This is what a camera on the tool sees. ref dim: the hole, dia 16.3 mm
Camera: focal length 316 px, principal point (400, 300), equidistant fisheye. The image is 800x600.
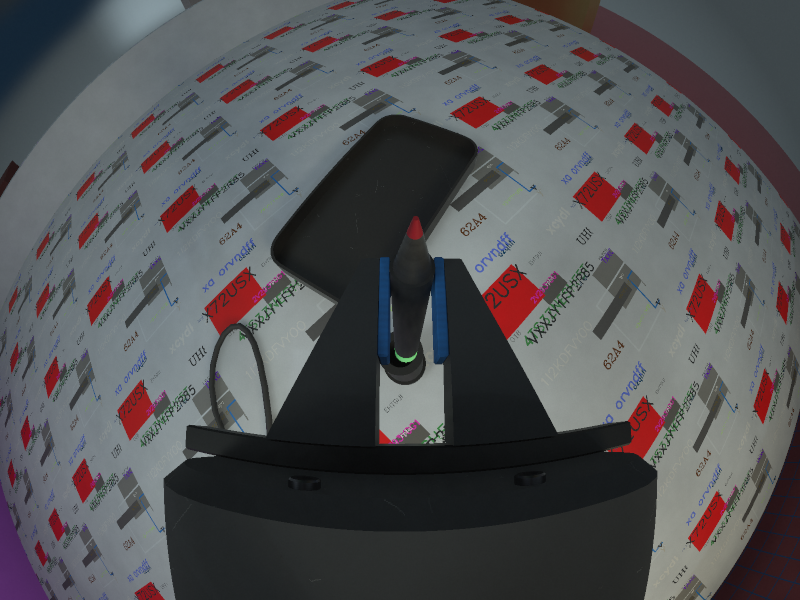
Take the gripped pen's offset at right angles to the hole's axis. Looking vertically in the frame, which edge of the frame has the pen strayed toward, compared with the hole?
The bottom edge
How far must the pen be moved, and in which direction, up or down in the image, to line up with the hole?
3.5 mm up
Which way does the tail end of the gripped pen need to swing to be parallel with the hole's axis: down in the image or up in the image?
Down
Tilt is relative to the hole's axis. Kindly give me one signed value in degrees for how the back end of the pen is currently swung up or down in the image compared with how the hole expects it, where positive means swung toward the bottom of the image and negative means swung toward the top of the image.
-4°
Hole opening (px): (400, 352)
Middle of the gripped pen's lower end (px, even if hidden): (405, 351)
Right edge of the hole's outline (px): (415, 352)
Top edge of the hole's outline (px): (400, 338)
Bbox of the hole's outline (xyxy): [385, 338, 415, 367]
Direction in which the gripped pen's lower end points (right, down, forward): [0.00, 0.39, 0.92]
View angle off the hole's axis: 10°
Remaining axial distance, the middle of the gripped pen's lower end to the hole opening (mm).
Hard to tell from nearly end-on: probably 16 to 34 mm. A side view would settle it.
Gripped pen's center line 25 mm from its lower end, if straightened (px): (403, 341)
